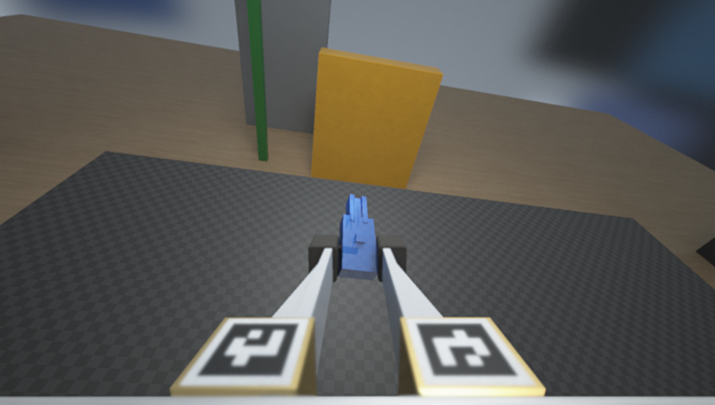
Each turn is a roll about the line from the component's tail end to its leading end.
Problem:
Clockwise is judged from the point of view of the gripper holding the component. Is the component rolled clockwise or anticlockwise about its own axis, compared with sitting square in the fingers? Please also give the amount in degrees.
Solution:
16° clockwise
